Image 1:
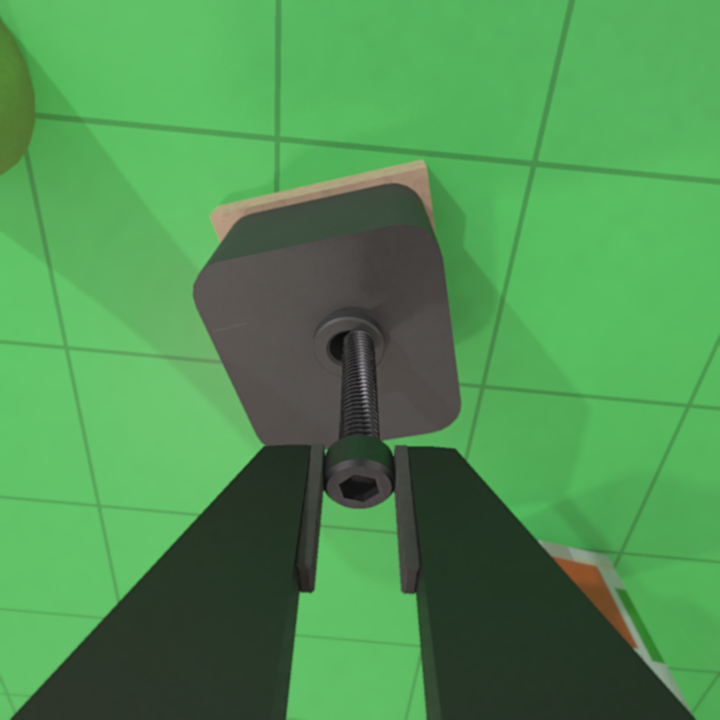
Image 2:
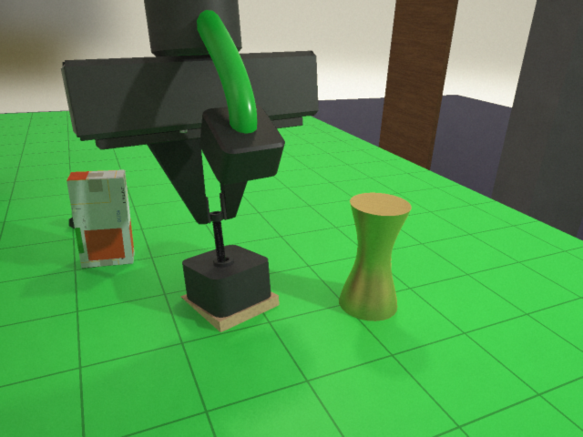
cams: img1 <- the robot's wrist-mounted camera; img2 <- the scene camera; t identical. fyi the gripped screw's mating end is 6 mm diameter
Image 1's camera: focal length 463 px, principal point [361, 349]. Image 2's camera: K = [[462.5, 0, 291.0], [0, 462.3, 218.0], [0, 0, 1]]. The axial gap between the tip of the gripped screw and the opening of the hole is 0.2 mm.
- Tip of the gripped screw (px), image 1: [359, 342]
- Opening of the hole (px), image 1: [348, 349]
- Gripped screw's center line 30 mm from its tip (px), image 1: [359, 465]
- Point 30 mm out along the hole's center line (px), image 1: [343, 473]
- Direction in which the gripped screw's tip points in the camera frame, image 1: [0.00, -0.55, 0.83]
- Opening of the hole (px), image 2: [223, 259]
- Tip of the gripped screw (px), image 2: [221, 260]
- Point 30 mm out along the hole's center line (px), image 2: [218, 217]
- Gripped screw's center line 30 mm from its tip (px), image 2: [216, 218]
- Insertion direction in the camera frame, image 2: [0.06, 0.95, 0.30]
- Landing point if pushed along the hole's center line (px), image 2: [221, 260]
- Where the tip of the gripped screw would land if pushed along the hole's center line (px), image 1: [359, 342]
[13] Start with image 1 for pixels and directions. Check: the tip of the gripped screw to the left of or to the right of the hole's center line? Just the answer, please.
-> Right
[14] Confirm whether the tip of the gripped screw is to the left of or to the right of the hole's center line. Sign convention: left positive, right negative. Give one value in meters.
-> -0.0019
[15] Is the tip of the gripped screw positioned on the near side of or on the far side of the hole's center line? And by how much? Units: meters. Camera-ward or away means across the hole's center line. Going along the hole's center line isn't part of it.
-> Near side, 0.0017 m
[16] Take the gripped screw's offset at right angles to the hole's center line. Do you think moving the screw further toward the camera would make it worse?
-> Yes
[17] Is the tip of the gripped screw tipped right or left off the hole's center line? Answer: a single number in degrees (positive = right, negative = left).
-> 0
